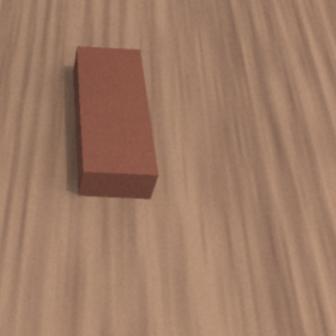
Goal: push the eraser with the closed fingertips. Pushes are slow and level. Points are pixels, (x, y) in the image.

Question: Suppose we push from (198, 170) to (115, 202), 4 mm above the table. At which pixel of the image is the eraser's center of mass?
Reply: (111, 118)

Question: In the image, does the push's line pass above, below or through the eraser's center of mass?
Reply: Below it

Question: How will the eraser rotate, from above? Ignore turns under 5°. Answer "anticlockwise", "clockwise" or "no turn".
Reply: clockwise
